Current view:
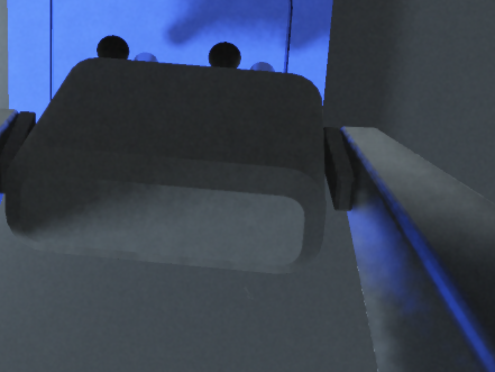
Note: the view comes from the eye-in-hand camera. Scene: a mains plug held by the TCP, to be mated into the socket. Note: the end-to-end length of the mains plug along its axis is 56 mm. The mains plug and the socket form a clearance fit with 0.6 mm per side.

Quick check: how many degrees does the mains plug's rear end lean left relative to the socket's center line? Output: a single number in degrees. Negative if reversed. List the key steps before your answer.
Tip at [203, 68]
50 mm back along its center line: [166, 199]
If it were straight, that would be at [188, 202]
The difference has a component of 21.9 px left
At about 8.31 px/mm, that's 21.9 / 8.31 = 2.6 mm
Its rear end leans asin(2.6 / 50) = 3° that way, so its tip points right
So: 3
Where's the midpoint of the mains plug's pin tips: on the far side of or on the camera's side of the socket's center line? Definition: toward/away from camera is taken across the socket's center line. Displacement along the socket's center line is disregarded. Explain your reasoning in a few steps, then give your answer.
Tip at [203, 68], socket at [168, 54]
Gap along the axis ≈ 7.7 mm
Pushed straight in, it lands at [205, 54]
Its miss has a component of 6.3 px towards the camera
Scale that way ≈ 5.61 px/mm
Offset = 6.3 / 5.61 = 1.1 mm
So: camera's side
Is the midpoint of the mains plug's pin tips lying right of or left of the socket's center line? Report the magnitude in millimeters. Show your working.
Tip at [203, 68], socket at [168, 54]
Gap along the axis ≈ 7.7 mm
Pushed straight in, it lands at [205, 54]
Its miss has a component of 36.4 px right
Scale that way ≈ 5.9 px/mm
Offset = 36.4 / 5.9 = 6.2 mm
So: 6.2 mm right
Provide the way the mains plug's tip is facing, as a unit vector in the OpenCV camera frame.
[0.09, -0.34, 0.93]
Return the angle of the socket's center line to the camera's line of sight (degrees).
18
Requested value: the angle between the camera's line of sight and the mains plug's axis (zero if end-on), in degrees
19
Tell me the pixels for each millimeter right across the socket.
5.9
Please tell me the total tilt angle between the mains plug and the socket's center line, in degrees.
3
